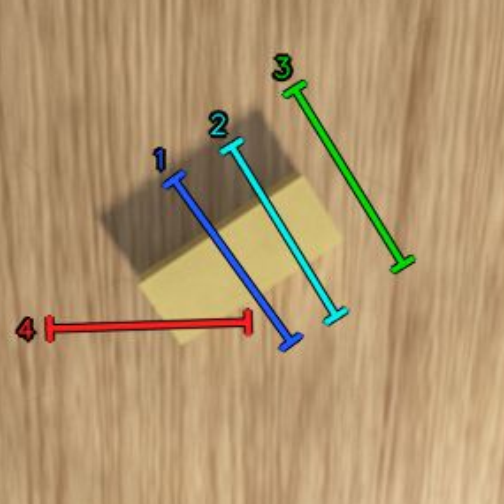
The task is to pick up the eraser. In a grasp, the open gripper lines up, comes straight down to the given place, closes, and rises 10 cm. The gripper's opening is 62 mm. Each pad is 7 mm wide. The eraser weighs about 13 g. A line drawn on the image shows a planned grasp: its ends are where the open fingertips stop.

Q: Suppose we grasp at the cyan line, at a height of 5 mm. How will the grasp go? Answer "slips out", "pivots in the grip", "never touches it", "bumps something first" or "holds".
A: holds
